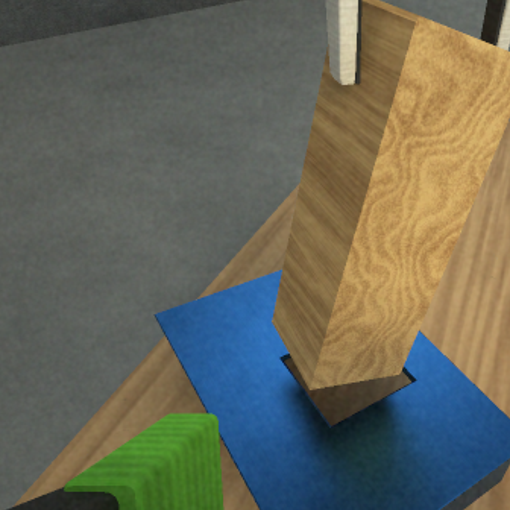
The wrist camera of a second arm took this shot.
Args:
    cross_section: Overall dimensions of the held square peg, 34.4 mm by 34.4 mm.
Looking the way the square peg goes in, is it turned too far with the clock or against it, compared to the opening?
With it
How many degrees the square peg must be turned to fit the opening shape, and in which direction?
7° counterclockwise
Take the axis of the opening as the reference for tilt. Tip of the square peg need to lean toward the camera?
No
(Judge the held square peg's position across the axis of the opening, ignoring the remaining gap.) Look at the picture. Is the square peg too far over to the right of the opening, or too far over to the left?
left
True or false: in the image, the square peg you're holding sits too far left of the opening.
True
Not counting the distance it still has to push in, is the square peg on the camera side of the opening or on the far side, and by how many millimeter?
On the camera side, 2 mm.
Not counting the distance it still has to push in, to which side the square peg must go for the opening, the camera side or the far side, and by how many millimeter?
To the far side, 2 mm.
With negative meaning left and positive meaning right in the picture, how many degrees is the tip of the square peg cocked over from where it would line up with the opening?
-14°
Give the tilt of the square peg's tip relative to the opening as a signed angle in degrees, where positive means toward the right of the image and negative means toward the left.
-14°
